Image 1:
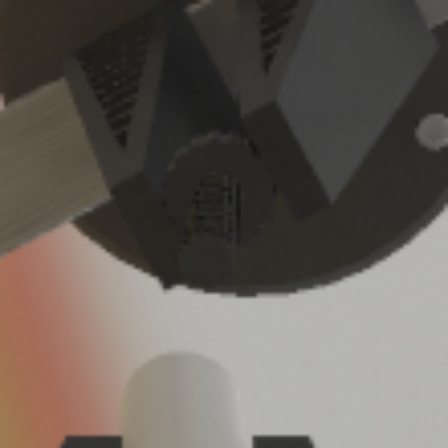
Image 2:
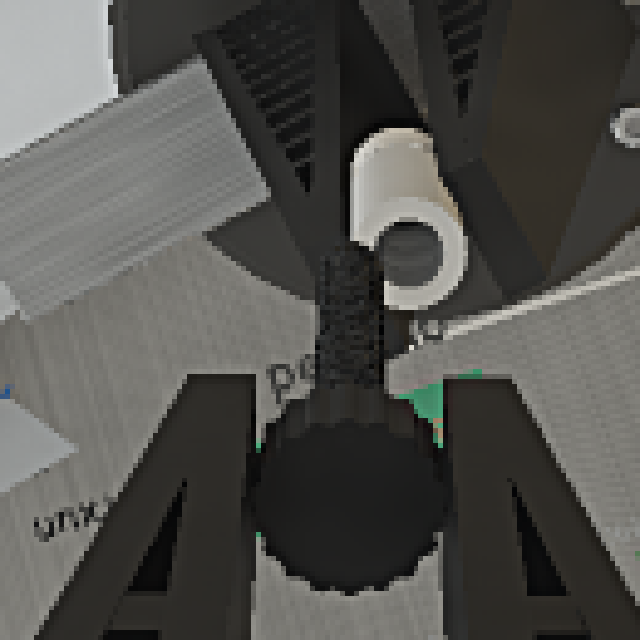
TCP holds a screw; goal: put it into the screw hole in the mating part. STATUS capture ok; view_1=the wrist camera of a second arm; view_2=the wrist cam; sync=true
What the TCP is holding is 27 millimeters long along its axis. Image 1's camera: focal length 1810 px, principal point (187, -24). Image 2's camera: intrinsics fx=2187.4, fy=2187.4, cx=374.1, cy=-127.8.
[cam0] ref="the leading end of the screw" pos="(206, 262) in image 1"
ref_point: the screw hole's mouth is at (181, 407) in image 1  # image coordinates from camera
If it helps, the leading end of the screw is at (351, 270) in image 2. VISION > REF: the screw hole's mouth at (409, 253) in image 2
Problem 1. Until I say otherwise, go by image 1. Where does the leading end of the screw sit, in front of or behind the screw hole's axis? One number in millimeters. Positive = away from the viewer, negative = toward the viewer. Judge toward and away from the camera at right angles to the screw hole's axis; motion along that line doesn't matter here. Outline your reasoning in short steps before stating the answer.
Image 1: tip at (206, 262), screw hole at (181, 407)
Image 2: tip at (351, 270), screw hole at (409, 253)
Let g be the gap along the axis, d the offset away from image 1's camera, and s the offset to the right in image 1
s ≈ 2.5 mm
In image 1 it looks 9.9 mm out along the axis: 0.45 g - 0.89 d + 0.02 s = 9.9
In image 2 it looks 0.6 mm out along the axis: 0.25 g + 0.92 d + 0.3 s = 0.6
Solving: g = 14.0 mm, d = -4.0 mm
So: -4.0
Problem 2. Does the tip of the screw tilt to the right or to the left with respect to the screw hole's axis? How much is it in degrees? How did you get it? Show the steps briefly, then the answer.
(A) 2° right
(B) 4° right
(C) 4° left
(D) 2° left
Tip at (206, 262)
20 mm back along its center line: (218, 203)
If it were straight, that would be at (197, 169)
The difference has a component of 18.1 px to the right
At about 12.23 px/mm, that's 18.1 / 12.23 = 1.5 mm
Its tail end leans asin(1.5 / 20) = 4° that way, so its tip points to the left
So: C
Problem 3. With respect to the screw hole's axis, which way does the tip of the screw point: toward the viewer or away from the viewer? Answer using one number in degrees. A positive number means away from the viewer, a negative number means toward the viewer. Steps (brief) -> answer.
Tip at (206, 262)
20 mm back along its center line: (218, 203)
If it were straight, that would be at (197, 169)
The difference has a component of 34.7 px away from the viewer
At about 11.59 px/mm, that's 34.7 / 11.59 = 3.0 mm
Its tail end leans asin(3.0 / 20) = 9° that way, so its tip points toward the viewer
So: -9
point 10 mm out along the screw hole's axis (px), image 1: (177, 340)
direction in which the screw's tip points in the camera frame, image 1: [-0.06, 0.08, -0.99]
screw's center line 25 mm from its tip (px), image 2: (349, 485)
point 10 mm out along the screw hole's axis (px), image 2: (413, 295)
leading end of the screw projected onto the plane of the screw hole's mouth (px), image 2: (350, 214)
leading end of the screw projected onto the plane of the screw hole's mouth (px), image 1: (215, 346)
